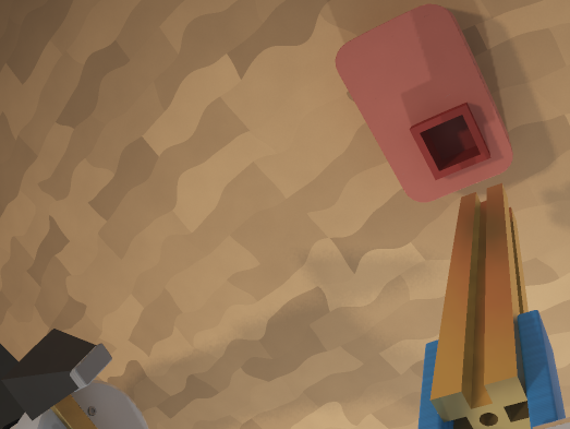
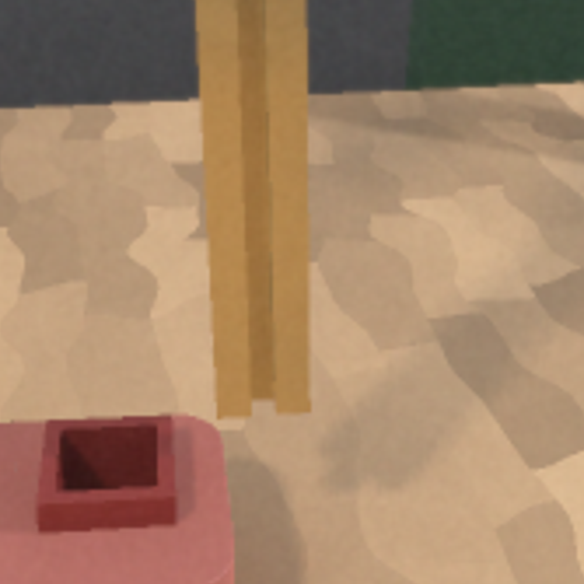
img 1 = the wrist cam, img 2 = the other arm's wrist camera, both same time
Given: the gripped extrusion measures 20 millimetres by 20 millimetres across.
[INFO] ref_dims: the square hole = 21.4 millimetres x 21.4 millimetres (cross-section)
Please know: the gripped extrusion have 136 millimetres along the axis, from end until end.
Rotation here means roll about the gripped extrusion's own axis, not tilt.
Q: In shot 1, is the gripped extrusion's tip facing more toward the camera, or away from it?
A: Away
